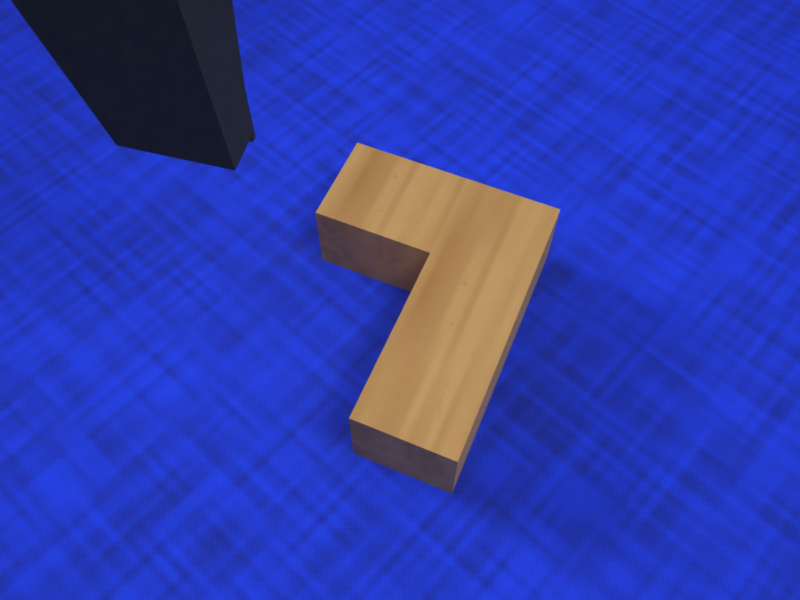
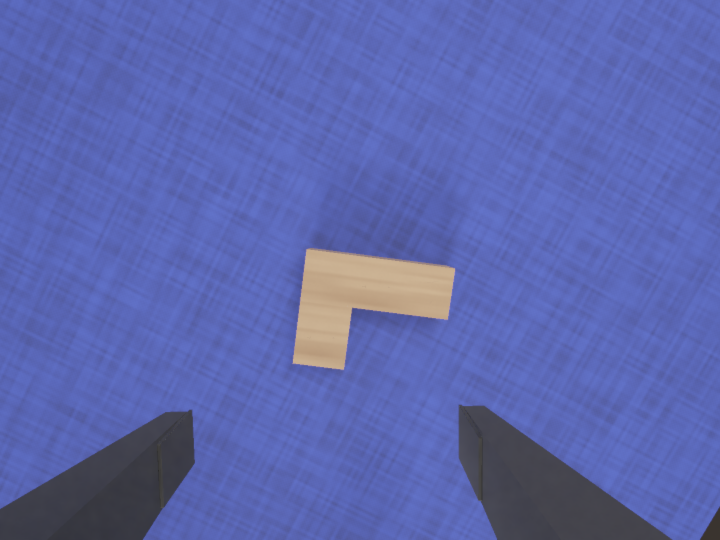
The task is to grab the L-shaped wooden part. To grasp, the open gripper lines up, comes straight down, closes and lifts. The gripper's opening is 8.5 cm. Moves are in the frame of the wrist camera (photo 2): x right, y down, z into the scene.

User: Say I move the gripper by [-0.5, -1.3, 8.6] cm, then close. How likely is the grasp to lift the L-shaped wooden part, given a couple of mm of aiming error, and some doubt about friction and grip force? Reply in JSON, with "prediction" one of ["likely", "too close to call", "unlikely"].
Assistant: {"prediction": "likely"}

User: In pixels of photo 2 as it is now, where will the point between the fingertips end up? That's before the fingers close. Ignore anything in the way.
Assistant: [329, 348]

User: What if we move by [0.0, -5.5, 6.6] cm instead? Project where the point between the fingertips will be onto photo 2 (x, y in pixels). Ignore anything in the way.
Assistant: [336, 265]

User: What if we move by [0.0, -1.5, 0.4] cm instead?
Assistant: [327, 385]
